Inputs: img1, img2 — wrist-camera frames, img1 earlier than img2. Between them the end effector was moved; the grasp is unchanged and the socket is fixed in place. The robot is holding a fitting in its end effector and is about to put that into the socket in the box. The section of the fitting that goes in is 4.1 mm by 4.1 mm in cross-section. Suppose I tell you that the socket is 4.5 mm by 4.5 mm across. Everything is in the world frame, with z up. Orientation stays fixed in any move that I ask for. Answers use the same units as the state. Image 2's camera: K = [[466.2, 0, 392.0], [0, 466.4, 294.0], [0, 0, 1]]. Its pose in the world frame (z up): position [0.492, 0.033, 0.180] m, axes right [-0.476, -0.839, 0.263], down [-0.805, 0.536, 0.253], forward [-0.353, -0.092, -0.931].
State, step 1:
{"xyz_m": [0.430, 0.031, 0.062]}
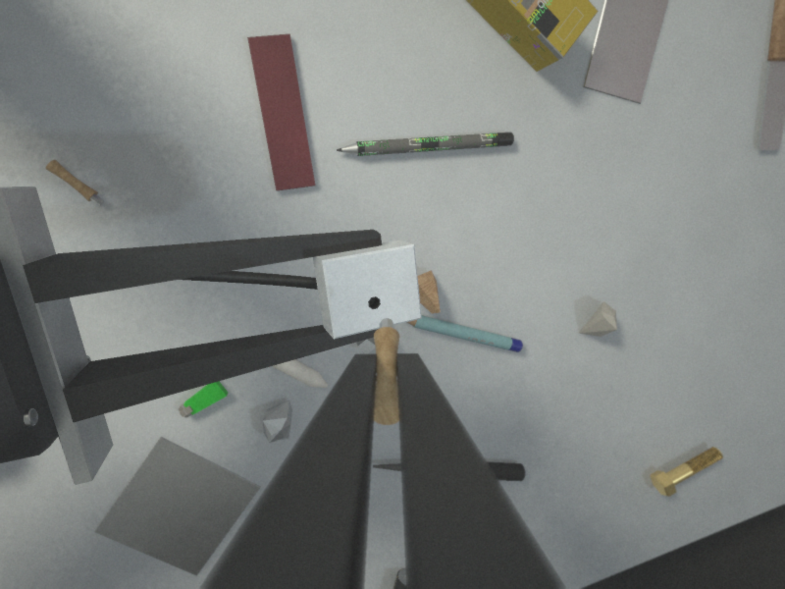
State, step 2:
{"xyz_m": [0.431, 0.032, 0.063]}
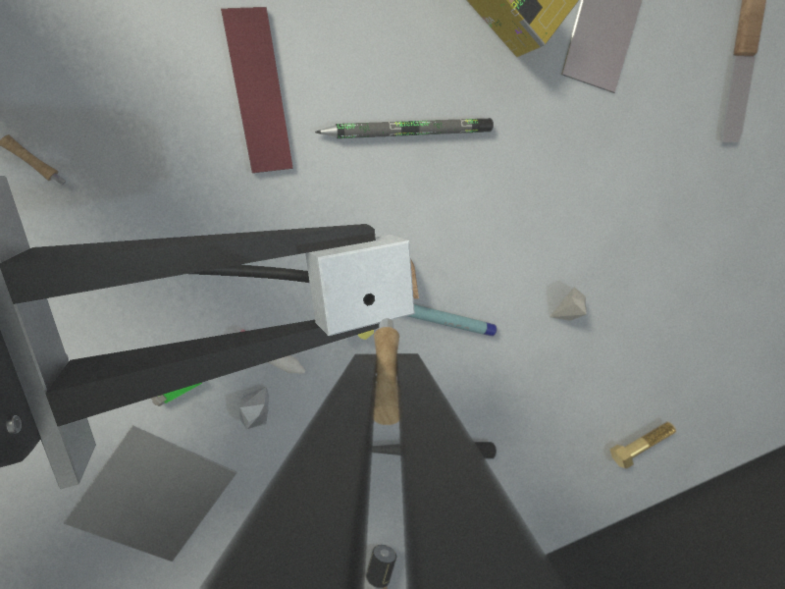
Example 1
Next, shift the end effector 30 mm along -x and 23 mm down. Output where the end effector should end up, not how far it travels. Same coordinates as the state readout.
[0.401, 0.032, 0.040]

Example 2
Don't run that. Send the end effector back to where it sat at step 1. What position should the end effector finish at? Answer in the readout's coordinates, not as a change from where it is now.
[0.430, 0.031, 0.062]

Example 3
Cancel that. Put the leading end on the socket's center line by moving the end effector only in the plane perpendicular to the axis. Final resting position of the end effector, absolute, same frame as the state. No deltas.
[0.429, 0.028, 0.062]
